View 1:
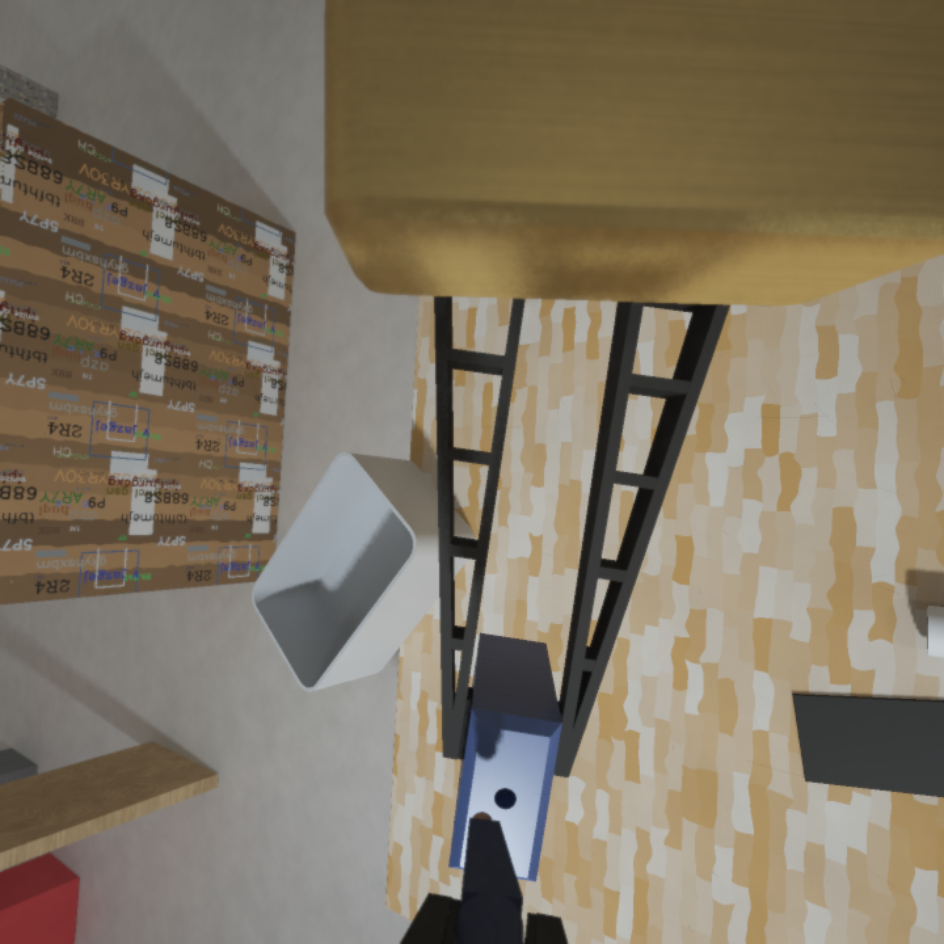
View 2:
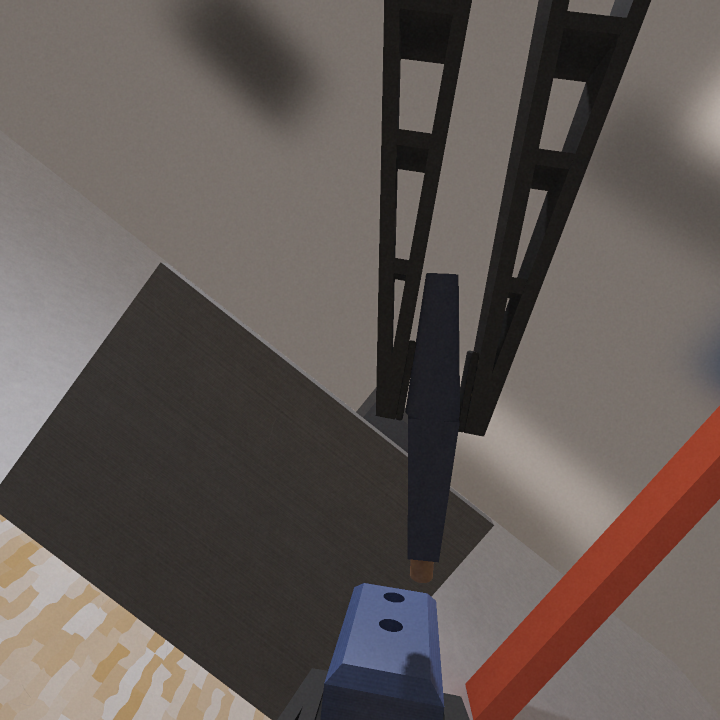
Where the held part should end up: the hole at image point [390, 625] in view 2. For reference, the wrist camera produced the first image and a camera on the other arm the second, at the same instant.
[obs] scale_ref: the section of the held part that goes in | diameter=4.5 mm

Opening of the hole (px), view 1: (505, 798)
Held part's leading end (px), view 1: (481, 823)
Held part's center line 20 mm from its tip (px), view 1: (485, 880)
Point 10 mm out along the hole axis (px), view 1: (505, 829)
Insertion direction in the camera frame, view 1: [0.05, -0.09, 1.00]
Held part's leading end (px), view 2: (421, 576)
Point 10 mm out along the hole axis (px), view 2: (396, 574)
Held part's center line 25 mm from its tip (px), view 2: (429, 453)
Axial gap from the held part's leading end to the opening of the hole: 10.8 mm
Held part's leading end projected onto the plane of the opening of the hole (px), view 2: (415, 632)
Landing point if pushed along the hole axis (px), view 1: (483, 790)
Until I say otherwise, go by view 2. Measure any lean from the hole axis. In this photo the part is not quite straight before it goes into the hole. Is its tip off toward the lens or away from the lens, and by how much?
Away from the lens, 10°
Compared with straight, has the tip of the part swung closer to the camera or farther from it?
farther
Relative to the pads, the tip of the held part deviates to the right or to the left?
Right
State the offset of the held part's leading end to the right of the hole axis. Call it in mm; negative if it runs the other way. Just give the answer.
4.9
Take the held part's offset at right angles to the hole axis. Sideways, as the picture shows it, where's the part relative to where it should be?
Too far right
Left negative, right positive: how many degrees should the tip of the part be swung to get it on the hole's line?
-2°
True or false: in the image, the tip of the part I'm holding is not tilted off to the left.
True
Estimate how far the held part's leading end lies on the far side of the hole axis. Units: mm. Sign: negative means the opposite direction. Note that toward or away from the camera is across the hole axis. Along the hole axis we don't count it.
-0.9
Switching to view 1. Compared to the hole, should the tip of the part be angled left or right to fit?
Right.
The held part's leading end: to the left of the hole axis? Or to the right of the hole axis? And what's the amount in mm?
4.7 mm left
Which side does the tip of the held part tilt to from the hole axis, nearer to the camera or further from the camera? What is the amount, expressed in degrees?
10 degrees further
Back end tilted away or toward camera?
toward
